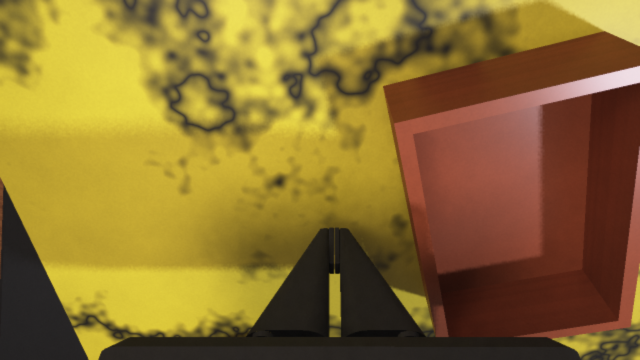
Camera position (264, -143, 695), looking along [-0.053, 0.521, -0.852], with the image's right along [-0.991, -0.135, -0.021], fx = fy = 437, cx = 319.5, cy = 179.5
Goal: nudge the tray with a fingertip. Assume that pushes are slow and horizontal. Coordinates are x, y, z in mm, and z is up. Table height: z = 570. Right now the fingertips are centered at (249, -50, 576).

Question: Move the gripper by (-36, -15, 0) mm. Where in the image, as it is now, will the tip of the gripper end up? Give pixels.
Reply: (450, 210)

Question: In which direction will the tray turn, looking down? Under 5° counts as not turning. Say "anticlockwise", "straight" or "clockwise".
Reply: straight

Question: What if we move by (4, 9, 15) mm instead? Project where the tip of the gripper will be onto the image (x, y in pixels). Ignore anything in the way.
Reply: (318, 281)

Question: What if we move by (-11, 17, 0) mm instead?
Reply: (356, 273)

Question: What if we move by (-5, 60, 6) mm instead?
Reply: (324, 359)

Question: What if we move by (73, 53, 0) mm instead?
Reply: (134, 314)

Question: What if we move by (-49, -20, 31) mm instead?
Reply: (526, 269)
